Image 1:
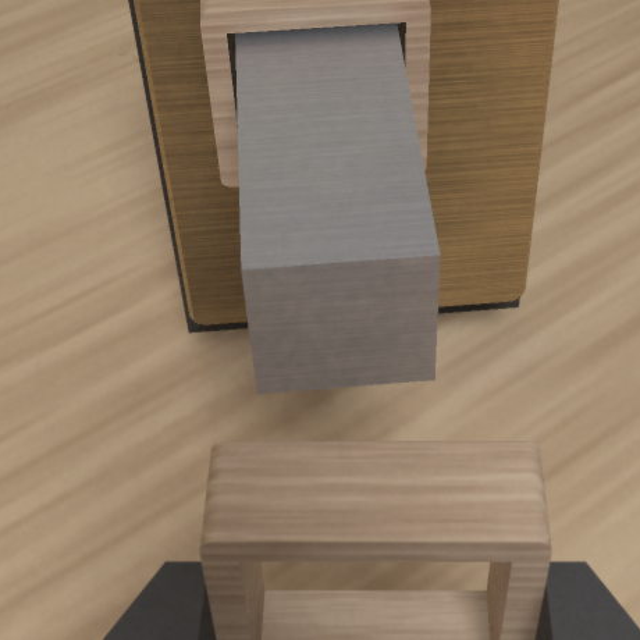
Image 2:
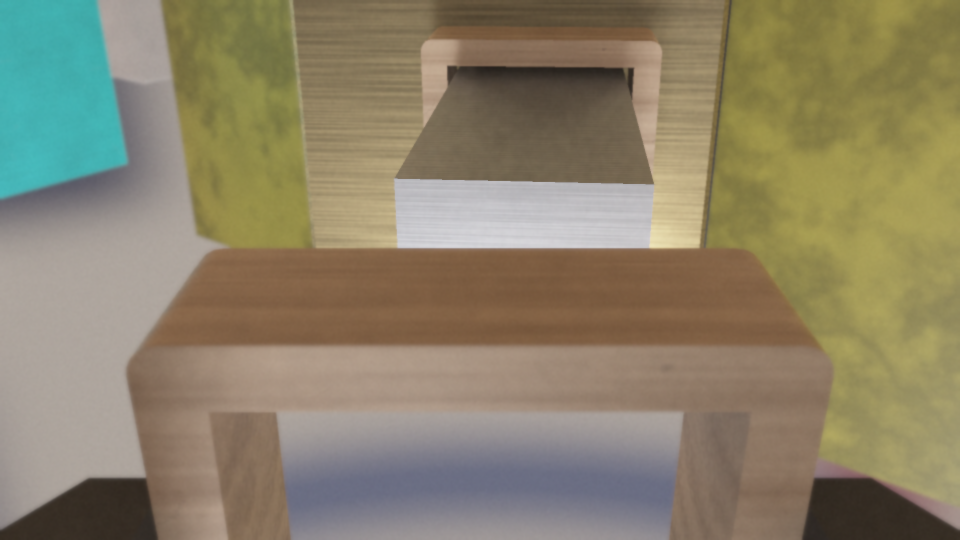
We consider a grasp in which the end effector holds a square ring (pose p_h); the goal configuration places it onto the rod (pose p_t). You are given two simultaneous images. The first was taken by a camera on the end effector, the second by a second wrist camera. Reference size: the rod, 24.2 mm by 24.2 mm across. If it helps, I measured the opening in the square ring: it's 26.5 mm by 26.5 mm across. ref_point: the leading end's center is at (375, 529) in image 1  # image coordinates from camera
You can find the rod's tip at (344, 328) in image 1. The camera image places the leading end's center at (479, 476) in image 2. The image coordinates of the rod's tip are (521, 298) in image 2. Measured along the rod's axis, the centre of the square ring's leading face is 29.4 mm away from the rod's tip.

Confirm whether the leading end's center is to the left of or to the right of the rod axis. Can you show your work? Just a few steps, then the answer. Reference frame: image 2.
Leading end at (479, 476), rod at (521, 298)
Gap along the axis ≈ 29.4 mm
Pushed straight on, it lands at (508, 289)
Its miss has a component of 13.7 px to the left
Scale that way ≈ 10.16 px/mm
Offset = 13.7 / 10.16 = 1.3 mm
Final answer: left

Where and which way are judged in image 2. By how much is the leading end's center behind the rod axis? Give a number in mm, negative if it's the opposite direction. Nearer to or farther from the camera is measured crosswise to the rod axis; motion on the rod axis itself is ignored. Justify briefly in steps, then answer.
Image 2: leading end at (479, 476), rod at (521, 298)
Image 1: leading end at (375, 529), rod at (344, 328)
Let g be the gap along the axis, d the offset away from image 2's camera, and s the offset to the right in image 2
s ≈ -1.3 mm
In image 2 it looks 12.3 mm out along the axis: 0.44 g + 0.9 d + 0.02 s = 12.3
In image 1 it looks 22.8 mm out along the axis: 0.75 g - 0.65 d - 0.1 s = 22.8
Solving: g = 29.6 mm, d = -0.8 mm
Final answer: -0.8

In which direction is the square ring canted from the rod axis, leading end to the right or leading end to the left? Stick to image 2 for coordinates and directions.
left

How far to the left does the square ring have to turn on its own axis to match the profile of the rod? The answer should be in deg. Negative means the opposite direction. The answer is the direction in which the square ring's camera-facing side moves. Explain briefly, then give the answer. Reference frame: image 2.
Across its leading end, its midline runs from (229, 476) to (730, 476)
Matched to the rod, that would run from (229, 478) to (730, 474)
So it's rolled about 1° to the right
Final answer: 1
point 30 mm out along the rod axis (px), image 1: (364, 530)
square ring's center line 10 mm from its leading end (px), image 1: (375, 611)
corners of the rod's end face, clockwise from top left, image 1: (241, 269), (440, 255), (435, 380), (257, 394)
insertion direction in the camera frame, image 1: [-0.10, -0.71, 0.70]
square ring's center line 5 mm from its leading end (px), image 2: (479, 527)
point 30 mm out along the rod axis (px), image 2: (497, 494)
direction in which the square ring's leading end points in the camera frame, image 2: [0.00, -0.42, 0.91]
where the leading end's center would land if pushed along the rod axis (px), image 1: (353, 332)

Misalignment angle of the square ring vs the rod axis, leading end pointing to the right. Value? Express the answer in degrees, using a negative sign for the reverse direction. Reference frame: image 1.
5

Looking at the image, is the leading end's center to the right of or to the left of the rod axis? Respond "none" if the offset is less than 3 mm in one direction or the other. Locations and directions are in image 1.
none

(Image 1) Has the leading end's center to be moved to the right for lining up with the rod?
no
